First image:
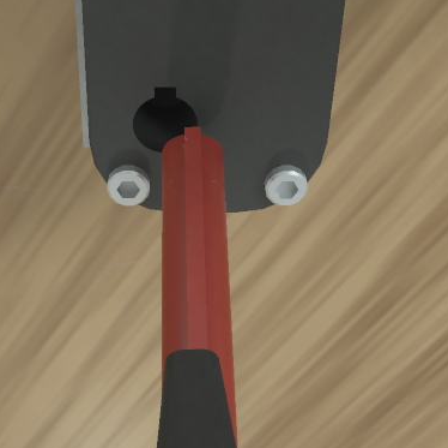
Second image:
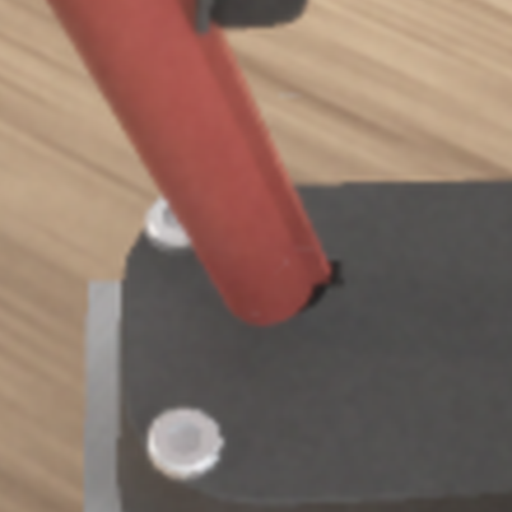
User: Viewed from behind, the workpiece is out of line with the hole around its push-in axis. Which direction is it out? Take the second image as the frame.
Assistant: Counterclockwise
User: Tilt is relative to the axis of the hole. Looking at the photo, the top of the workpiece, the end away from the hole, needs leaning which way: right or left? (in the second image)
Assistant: right
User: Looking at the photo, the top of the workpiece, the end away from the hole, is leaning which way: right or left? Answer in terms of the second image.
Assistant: left
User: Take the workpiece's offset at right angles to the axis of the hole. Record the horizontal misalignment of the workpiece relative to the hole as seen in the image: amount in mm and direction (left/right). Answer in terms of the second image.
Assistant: 0.9 mm left
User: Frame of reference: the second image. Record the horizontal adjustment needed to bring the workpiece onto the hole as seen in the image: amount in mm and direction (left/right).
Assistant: 0.9 mm right
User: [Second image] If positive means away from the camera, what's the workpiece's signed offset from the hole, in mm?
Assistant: -4.1 mm
